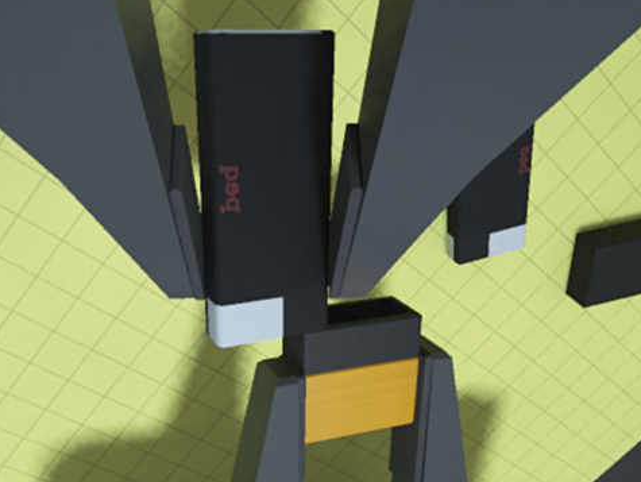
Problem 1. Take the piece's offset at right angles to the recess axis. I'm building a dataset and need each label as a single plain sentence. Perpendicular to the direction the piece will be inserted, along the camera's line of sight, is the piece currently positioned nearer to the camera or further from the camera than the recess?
It is positioned nearer to the camera.

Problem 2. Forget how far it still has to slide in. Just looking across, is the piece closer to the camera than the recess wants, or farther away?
closer

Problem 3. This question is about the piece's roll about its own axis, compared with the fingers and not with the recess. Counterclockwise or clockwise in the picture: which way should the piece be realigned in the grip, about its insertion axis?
clockwise

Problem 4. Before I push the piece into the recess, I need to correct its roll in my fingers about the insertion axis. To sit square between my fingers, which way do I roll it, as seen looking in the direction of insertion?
Clockwise

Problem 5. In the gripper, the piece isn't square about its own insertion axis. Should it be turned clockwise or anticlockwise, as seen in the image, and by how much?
clockwise, 22.8°

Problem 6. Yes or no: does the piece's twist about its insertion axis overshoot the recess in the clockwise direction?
No

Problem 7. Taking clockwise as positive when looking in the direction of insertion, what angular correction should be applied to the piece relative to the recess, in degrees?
3.8°

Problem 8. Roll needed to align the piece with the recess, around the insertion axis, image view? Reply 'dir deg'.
cw 3.8

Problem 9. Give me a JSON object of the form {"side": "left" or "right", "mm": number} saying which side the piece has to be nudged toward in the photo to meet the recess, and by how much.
{"side": "right", "mm": 15.5}
